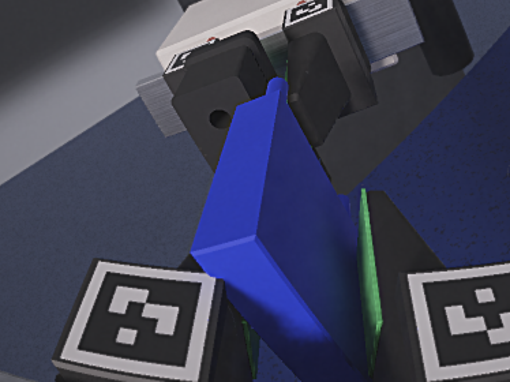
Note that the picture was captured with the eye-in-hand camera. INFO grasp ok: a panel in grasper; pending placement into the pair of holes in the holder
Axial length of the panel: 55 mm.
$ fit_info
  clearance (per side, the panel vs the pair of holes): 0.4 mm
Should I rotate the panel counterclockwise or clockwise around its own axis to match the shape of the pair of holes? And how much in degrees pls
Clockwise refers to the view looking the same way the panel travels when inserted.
1.1 degrees clockwise

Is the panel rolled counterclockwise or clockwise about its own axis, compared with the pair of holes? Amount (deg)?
1.1 degrees counterclockwise

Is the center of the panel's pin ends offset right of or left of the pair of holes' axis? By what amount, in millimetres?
12.3 mm right

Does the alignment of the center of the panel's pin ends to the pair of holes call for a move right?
no

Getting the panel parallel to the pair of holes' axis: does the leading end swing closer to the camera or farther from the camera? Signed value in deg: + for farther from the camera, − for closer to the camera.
-2.6

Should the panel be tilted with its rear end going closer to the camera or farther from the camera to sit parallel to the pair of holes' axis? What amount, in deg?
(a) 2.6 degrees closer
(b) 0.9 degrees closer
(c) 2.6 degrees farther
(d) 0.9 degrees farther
c

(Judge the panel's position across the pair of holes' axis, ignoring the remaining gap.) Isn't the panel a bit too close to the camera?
Yes

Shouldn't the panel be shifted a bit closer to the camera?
No

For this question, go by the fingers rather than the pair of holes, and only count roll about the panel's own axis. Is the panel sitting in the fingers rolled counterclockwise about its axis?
yes

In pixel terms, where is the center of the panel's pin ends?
[311, 146]

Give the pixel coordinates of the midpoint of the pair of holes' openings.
[253, 175]

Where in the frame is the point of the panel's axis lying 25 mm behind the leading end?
[308, 218]

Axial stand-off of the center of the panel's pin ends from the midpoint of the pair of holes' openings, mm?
1.0 mm

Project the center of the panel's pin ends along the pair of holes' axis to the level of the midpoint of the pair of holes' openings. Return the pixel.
[311, 144]

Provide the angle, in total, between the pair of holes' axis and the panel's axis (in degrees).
2.7
